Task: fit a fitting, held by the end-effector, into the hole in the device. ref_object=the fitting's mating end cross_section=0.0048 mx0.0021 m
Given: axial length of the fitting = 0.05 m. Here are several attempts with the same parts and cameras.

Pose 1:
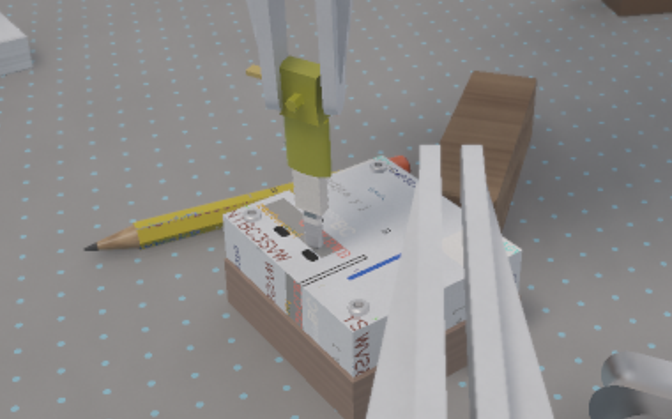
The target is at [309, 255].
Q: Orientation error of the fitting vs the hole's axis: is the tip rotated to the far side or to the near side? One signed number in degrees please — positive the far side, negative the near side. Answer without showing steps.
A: 6
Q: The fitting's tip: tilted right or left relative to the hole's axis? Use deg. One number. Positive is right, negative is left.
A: 1
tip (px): [314, 245]

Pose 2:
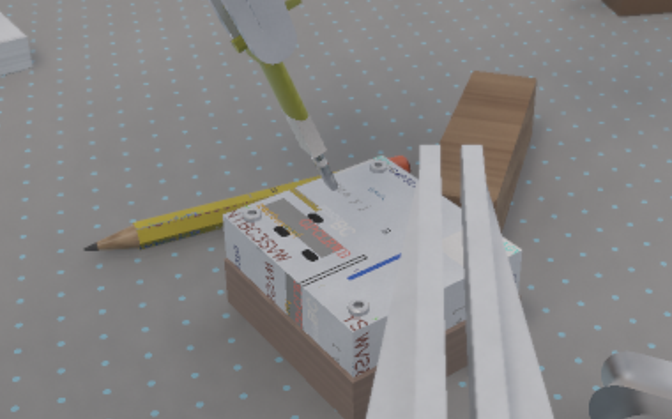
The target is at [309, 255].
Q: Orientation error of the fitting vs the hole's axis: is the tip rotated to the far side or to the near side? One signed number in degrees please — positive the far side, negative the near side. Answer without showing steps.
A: 6
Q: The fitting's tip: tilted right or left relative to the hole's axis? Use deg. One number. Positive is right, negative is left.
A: 20
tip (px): [332, 186]

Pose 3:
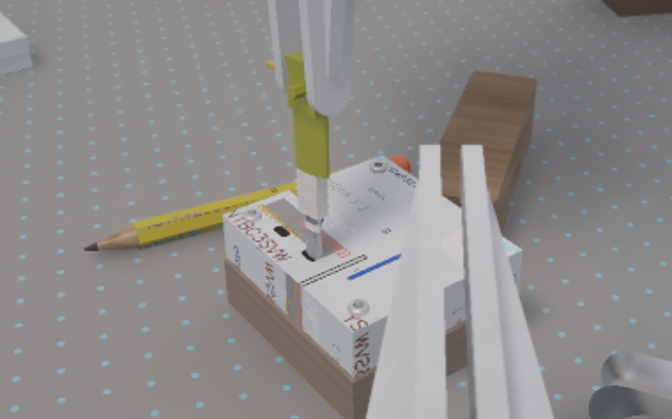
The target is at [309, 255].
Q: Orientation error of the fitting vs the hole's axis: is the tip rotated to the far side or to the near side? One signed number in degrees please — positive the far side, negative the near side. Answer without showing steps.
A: -6
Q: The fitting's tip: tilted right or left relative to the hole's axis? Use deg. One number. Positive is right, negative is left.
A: 0
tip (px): [314, 256]

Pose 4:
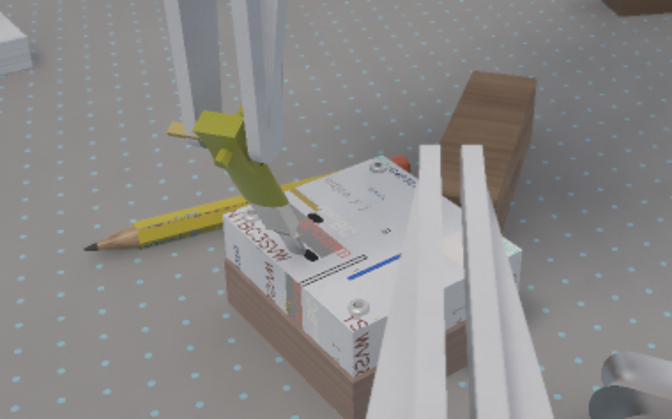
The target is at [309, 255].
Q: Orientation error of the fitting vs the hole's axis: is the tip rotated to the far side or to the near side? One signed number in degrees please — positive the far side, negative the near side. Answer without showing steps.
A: 21
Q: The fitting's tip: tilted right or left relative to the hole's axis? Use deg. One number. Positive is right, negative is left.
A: 17
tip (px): [299, 251]

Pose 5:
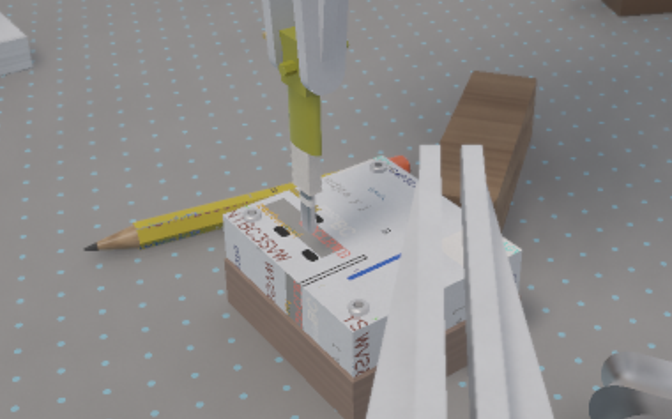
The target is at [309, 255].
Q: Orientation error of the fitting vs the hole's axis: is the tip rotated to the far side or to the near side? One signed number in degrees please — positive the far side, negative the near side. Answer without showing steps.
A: 0
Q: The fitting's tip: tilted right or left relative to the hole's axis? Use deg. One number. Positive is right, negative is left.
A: 0
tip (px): [308, 229]

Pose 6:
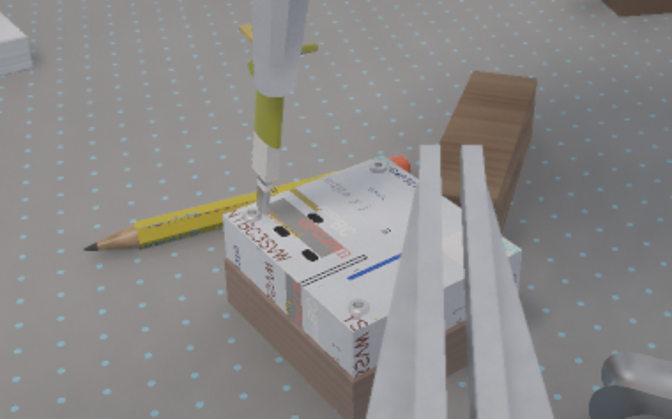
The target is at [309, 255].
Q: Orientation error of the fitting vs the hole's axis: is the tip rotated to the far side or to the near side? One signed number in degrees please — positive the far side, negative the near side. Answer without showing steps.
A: 6
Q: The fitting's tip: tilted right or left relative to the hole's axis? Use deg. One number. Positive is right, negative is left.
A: -6
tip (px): [262, 210]

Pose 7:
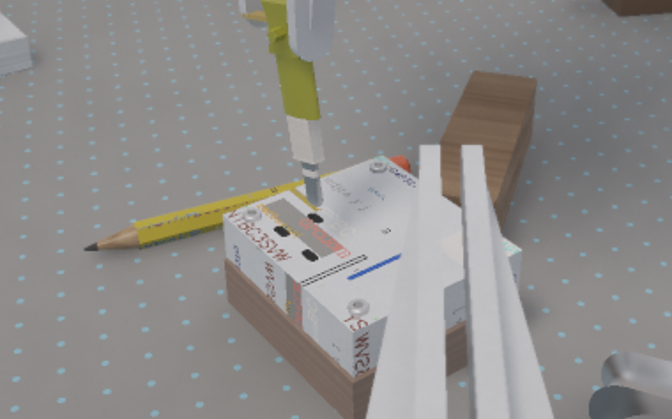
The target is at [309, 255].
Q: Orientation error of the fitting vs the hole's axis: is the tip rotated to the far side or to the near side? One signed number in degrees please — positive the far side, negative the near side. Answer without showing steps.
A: -7
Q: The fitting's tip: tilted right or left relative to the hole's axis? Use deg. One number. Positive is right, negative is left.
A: 6
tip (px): [315, 204]
